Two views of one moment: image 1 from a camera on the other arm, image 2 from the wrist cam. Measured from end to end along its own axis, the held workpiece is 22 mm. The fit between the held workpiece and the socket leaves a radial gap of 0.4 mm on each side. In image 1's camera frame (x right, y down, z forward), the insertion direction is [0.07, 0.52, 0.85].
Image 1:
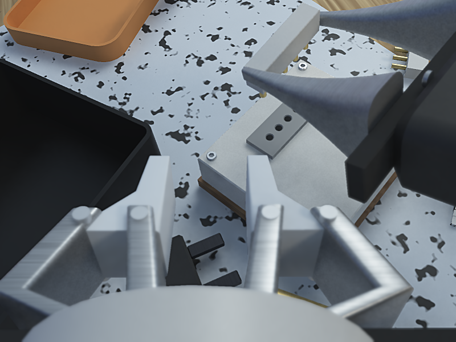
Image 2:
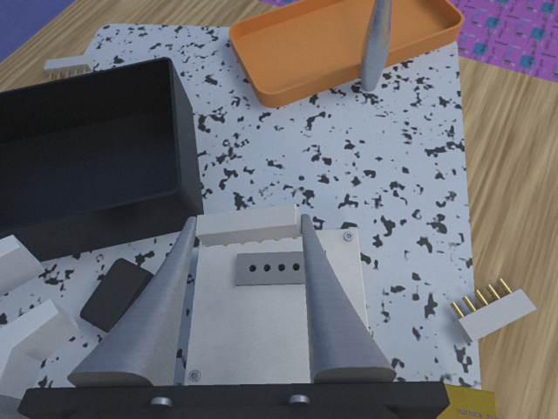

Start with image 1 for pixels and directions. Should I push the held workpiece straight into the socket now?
No. Swing the held workpiece's tail end 4° right and 7° to the far side, pivoting on its leading end. Shift the held workpiece 3.2 mm right and 5.0 mm to the far side. Then push it straight in.
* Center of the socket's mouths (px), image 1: (287, 118)
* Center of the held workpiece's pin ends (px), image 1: (284, 70)
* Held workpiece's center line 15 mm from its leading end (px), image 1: (283, 48)
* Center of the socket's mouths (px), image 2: (281, 267)
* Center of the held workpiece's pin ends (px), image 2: (259, 239)
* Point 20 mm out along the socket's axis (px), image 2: (277, 254)
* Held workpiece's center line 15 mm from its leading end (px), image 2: (249, 226)
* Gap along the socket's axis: 41.0 mm
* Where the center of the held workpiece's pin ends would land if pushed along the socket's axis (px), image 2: (270, 267)
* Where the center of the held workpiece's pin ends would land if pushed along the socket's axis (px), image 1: (281, 125)
